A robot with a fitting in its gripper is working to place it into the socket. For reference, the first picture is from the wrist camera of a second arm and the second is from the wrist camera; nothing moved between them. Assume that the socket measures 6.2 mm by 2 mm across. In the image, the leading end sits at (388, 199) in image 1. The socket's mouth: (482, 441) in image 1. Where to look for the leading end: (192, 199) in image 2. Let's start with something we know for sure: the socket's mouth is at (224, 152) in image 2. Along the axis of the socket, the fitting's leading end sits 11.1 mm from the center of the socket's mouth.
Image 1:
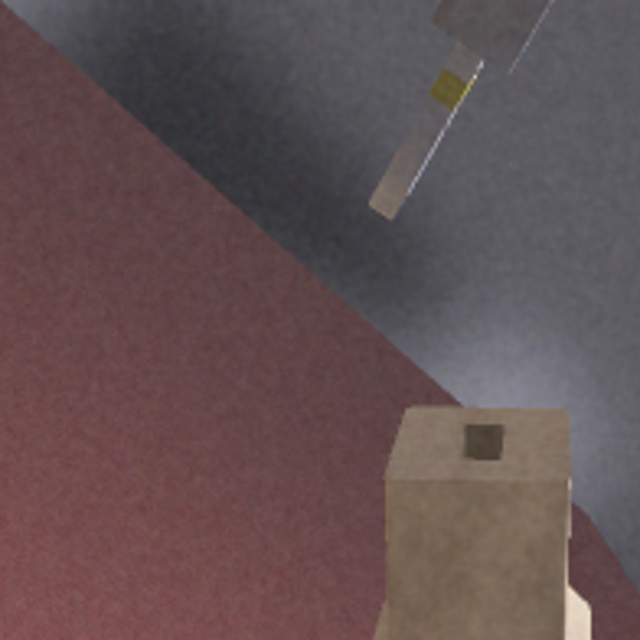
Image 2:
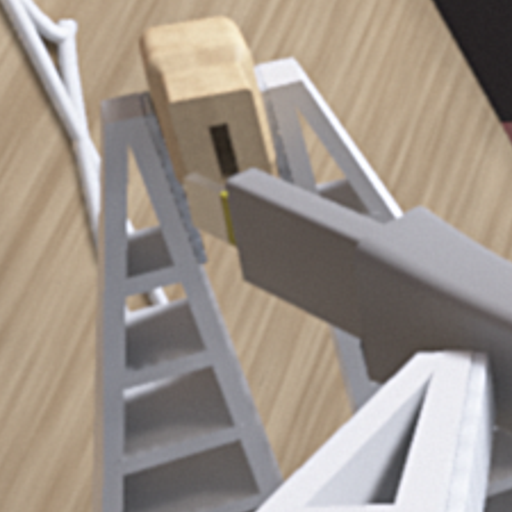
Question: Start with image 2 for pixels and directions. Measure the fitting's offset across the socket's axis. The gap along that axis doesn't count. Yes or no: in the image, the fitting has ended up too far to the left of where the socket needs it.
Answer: Yes
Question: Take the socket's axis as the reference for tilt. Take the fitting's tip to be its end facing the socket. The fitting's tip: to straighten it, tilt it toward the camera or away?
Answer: Away, by 8°.
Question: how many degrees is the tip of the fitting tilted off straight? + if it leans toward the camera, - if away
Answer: +8°
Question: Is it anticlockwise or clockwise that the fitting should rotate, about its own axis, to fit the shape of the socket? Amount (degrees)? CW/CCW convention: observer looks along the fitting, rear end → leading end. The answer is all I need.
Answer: 2 degrees anticlockwise
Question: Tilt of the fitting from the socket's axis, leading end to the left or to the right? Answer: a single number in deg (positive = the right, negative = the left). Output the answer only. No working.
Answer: -32
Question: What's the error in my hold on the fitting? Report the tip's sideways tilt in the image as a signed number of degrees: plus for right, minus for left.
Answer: -32°
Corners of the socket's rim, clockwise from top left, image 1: (465, 423), (504, 424), (501, 459), (458, 459)
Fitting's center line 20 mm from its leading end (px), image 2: (339, 268)
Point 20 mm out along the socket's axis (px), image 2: (251, 229)
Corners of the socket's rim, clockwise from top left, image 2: (207, 126), (227, 122), (241, 176), (222, 180)
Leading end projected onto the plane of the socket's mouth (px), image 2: (182, 158)
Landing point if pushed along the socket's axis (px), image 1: (394, 438)
